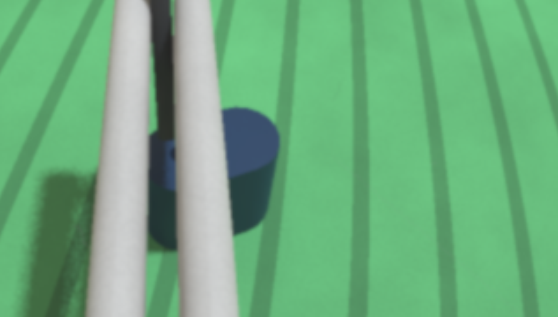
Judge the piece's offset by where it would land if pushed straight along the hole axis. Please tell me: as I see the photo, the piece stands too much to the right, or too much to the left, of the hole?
Too much to the left

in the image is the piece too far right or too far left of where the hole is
too far left

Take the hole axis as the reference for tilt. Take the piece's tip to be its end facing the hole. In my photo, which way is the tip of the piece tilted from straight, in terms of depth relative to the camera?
Toward the camera

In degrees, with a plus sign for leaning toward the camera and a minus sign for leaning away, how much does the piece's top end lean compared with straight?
-20.9°

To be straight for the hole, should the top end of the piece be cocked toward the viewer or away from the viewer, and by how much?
Toward the viewer, 20.9°
